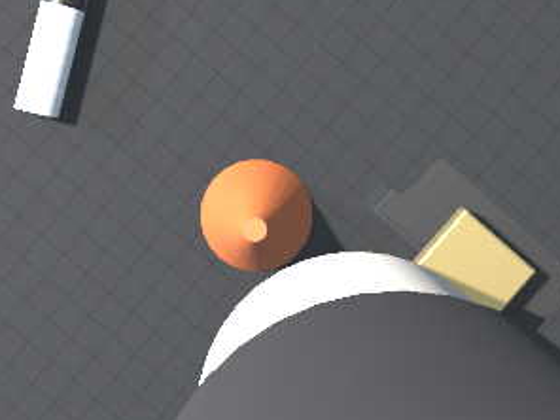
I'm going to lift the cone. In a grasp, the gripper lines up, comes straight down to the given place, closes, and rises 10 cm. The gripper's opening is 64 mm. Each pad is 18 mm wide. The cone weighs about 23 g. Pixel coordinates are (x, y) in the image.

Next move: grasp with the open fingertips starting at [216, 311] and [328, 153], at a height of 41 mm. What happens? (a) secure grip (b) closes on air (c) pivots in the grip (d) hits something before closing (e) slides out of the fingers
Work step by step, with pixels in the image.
Way in: clear.
The fingers overlap it by 5 mm from their tips.
Width at the pads: 10 mm
Once gripped, the pads press on it about 20° from head-on.
Weight: about 23 g
Center of mass: [255, 219], 1 mm horizontally from the middle of where it's gripped
The pads can hold that.
Answer: a
